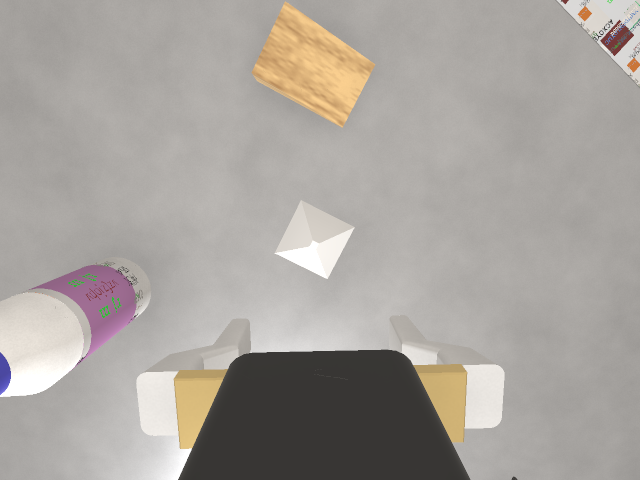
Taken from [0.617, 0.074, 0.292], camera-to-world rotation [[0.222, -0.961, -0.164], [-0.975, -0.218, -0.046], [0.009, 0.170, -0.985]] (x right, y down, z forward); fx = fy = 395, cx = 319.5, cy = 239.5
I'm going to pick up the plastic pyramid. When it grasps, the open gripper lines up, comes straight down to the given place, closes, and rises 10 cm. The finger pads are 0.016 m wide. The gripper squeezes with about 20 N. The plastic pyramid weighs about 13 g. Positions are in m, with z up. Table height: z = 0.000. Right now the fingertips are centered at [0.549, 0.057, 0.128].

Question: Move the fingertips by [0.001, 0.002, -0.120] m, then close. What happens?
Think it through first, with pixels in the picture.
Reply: Open fingertips: [275, 267] and [357, 265]
Their height above the table: 0.008 m
Way in: clear.
The fingers overlap it by 0.006 m from their tips.
They meet a corner or a slope.
That's too steep for friction to hold.
Answer: It slips out of the fingers as they lift.
